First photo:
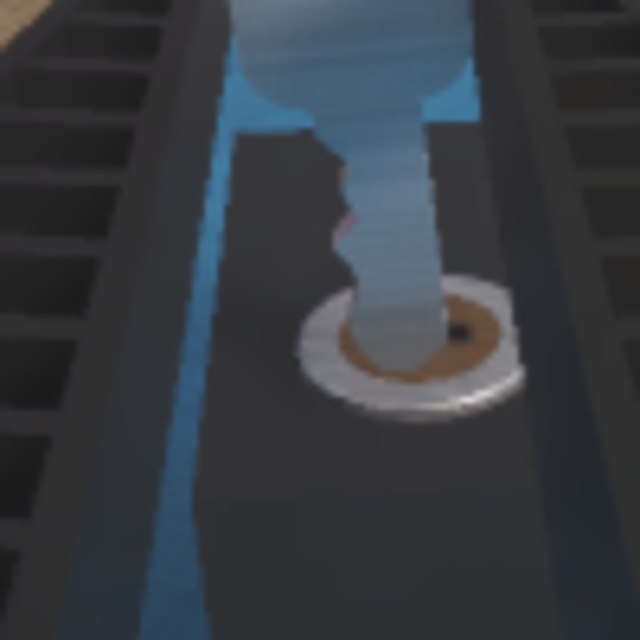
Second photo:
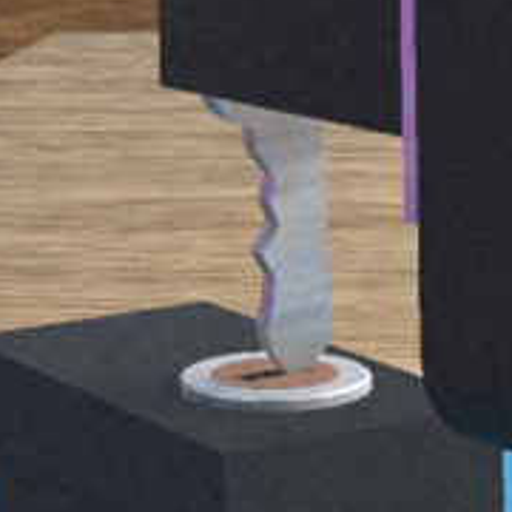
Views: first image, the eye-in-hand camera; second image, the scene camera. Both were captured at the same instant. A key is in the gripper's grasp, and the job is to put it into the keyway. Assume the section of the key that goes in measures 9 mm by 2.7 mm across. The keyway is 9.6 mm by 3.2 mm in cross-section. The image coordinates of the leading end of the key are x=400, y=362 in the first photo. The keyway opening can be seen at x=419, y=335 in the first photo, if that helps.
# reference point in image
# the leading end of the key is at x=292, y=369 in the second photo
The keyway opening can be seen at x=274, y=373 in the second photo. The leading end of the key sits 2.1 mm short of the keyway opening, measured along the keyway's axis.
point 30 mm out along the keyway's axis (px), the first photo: x=404, y=56
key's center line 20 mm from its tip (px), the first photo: x=375, y=184
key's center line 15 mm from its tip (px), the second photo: x=286, y=242
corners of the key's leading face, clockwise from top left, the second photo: x=276, y=368, x=296, y=364, x=309, y=370, x=289, y=375
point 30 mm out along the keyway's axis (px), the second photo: x=266, y=118
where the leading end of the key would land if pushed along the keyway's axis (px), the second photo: x=293, y=387
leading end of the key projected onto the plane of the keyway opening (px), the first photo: x=401, y=380
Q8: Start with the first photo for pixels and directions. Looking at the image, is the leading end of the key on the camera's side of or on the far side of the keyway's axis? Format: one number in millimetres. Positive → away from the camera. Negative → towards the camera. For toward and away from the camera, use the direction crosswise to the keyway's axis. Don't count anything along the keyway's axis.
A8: -7
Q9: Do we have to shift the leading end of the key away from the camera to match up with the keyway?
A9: yes
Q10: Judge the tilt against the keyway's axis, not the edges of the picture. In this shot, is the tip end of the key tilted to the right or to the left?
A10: It's tilted to the right.
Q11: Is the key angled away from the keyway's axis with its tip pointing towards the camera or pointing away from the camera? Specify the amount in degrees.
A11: away, 4°
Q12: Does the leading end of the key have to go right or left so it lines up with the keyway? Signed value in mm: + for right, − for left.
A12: 2
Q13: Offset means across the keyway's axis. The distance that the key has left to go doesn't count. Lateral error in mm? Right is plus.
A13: -2 mm
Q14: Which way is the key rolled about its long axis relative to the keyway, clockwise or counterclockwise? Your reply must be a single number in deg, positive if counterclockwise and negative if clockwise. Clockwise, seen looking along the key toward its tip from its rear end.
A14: 0
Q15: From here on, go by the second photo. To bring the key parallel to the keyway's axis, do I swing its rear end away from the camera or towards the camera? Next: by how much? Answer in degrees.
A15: away, 5°
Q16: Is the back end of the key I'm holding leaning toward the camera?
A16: Yes.
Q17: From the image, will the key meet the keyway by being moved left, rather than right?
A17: Yes
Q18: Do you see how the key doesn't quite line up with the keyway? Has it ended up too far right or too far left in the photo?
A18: It's ended up too far right.
